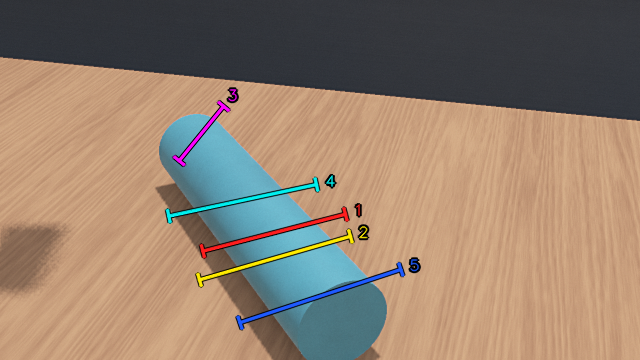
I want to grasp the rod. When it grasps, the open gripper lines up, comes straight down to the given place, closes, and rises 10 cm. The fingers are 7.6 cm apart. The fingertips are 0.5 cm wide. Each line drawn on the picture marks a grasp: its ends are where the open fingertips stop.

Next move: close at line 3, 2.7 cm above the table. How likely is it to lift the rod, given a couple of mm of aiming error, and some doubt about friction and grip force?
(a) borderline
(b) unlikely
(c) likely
b
